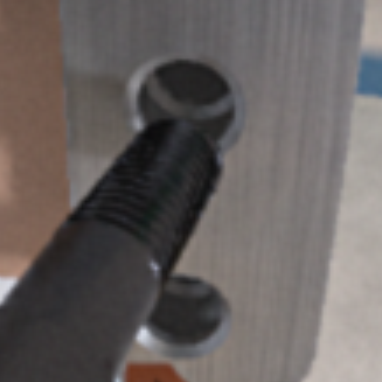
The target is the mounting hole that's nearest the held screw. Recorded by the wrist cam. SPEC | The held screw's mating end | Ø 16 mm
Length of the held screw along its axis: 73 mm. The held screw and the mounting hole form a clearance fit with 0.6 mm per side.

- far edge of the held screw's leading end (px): (168, 197)

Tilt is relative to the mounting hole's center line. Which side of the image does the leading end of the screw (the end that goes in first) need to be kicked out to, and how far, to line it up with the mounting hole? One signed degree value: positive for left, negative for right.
9.5°
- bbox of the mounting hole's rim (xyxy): [134, 63, 234, 155]
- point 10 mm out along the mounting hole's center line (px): (178, 132)

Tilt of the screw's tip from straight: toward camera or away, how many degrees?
Toward, 2.3°

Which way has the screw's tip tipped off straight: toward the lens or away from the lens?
Toward the lens, by 2.3°.
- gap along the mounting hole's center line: 10.6 mm
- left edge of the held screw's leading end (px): (135, 147)
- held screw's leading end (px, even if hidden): (177, 160)
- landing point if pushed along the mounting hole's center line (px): (183, 136)
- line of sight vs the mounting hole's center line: 21.2°

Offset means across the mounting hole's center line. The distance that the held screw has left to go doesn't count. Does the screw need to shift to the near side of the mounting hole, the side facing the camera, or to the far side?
near
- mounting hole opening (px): (184, 110)
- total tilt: 9.8°
